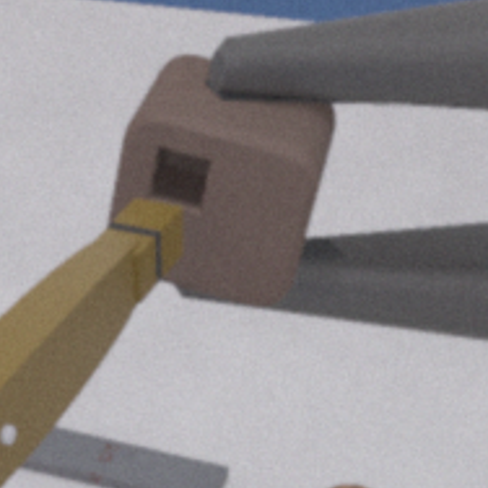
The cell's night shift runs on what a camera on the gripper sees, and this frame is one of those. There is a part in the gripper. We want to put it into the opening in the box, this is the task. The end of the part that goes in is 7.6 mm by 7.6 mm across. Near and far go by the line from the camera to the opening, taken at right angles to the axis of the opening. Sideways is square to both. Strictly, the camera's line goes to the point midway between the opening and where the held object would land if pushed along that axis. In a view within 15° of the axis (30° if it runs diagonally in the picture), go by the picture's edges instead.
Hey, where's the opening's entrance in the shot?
(179, 180)
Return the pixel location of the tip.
(160, 224)
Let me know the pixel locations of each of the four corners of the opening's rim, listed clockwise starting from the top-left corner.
(158, 148), (210, 162), (199, 211), (148, 197)
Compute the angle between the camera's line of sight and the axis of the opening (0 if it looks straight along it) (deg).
25
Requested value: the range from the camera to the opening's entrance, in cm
21.9 cm
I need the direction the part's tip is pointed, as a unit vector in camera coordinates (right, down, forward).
[0.37, -0.60, 0.71]
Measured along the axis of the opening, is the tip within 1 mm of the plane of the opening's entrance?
No
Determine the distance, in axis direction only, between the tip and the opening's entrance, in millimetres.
5.4
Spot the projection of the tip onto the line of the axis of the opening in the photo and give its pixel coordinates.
(172, 194)
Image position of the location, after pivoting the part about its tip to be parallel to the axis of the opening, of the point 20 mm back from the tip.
(132, 285)
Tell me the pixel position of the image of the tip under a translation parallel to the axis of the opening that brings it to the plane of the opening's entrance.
(167, 210)
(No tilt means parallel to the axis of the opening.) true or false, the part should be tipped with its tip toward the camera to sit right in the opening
false
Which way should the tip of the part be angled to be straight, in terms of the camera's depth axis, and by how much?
Away from the camera, 8°
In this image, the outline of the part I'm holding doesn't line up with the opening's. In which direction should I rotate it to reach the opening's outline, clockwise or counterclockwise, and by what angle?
Clockwise, 12°.
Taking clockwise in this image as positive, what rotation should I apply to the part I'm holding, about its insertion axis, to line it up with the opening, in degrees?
+12°
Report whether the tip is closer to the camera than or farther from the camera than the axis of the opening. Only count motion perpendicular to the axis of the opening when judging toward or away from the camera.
Farther
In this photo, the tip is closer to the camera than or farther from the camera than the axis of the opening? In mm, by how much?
5.2 mm farther
